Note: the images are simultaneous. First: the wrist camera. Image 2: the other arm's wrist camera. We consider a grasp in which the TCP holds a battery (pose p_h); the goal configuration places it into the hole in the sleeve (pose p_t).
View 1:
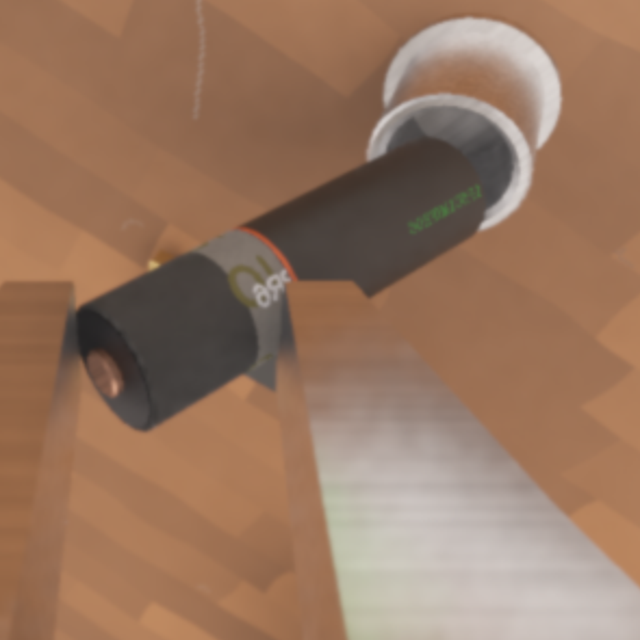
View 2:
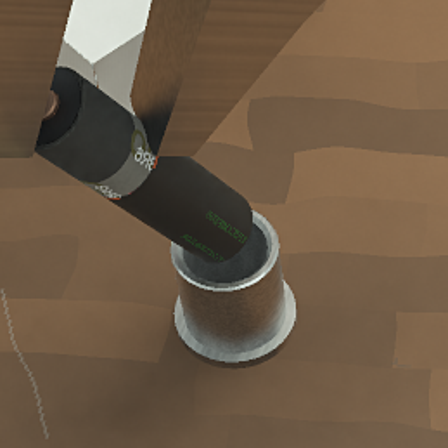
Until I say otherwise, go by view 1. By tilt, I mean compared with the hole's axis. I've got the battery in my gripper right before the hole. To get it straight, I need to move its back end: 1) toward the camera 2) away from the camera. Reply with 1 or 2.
1
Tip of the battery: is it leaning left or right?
Right.
